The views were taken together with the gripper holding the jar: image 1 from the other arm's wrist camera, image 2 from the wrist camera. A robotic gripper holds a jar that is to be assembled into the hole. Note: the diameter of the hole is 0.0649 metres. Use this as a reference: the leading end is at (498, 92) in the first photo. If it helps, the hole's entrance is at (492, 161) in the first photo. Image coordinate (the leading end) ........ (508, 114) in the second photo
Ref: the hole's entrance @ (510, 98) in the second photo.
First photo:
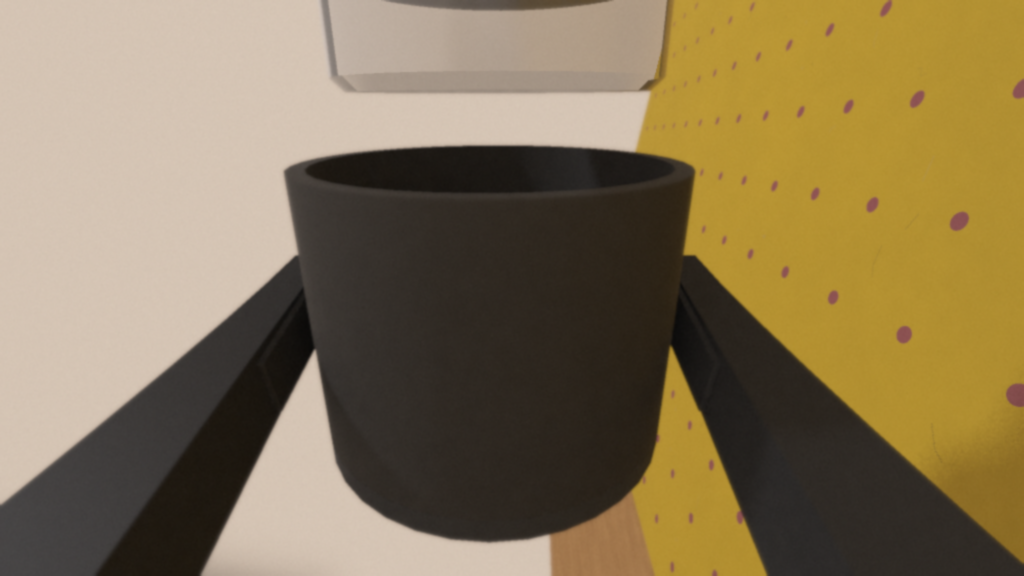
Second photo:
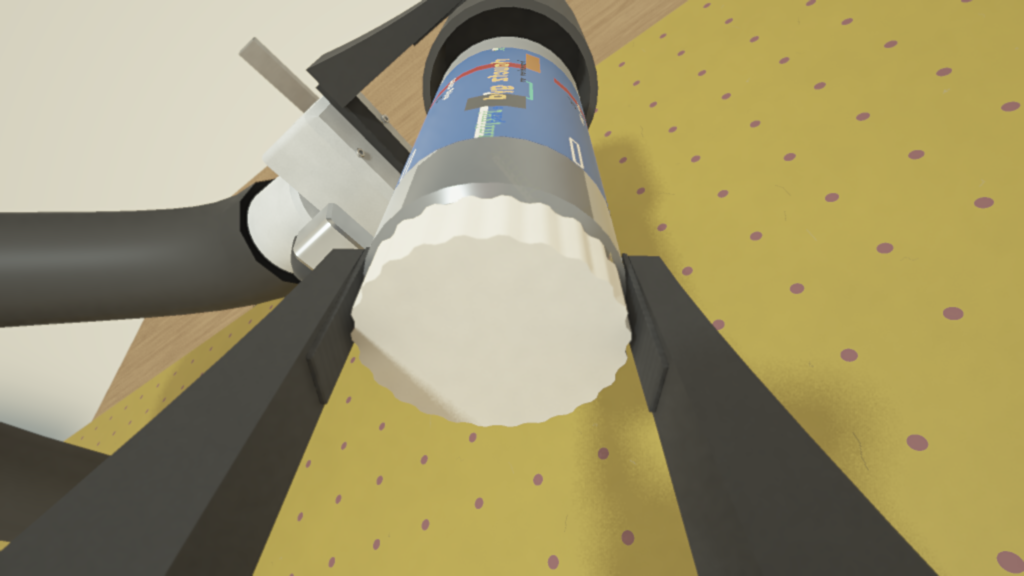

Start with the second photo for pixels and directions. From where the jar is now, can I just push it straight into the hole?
Yes. It's lined up and straight, so slide it straight in.

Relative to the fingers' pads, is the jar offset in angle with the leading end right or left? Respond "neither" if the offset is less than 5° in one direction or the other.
neither
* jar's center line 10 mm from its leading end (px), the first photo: (497, 26)
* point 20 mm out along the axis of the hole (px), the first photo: (490, 40)
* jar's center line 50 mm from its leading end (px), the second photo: (504, 173)
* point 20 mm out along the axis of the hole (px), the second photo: (509, 117)
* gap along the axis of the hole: 1.2 cm
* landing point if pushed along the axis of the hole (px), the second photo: (509, 103)
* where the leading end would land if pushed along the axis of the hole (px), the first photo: (499, 162)
